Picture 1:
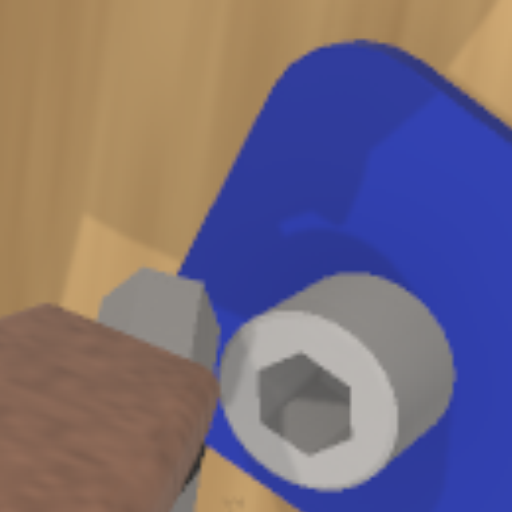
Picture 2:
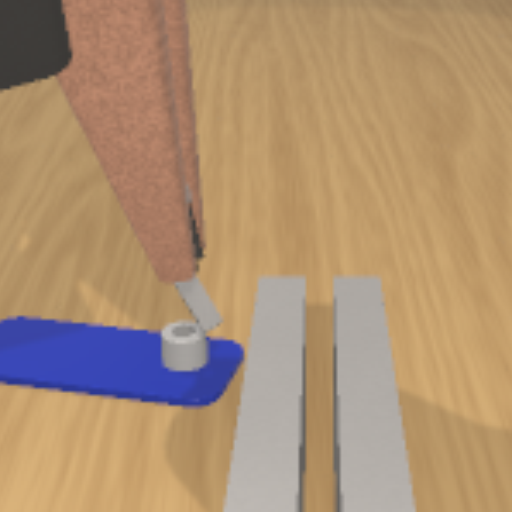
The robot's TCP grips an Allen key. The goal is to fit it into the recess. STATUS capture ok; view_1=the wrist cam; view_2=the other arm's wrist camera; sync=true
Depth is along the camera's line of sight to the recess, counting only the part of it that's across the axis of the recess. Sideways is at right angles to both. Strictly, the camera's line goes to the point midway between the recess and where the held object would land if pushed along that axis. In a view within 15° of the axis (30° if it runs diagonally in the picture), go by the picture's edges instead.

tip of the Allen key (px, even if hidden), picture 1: (162, 310)
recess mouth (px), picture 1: (304, 405)
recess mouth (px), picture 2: (183, 331)
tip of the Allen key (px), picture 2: (212, 325)
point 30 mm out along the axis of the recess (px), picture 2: (177, 229)
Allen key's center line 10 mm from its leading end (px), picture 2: (194, 295)
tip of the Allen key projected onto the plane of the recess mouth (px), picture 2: (213, 338)
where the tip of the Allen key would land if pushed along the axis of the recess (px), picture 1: (197, 293)
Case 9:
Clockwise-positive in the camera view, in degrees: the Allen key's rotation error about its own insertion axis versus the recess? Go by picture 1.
-9°
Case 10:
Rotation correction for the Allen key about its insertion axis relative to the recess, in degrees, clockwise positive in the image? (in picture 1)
+9
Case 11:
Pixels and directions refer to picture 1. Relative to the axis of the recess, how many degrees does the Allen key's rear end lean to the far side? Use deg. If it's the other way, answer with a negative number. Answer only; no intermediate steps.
-14
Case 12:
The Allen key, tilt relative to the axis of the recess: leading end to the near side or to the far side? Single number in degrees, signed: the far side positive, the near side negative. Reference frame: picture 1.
+14
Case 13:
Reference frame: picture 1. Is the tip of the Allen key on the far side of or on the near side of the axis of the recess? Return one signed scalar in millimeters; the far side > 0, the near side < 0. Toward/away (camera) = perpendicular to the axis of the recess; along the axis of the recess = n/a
+1.7
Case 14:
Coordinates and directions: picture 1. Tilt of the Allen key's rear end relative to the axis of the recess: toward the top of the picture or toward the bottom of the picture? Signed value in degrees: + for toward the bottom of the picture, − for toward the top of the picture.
+24
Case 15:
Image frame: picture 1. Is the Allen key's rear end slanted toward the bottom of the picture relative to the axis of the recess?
yes
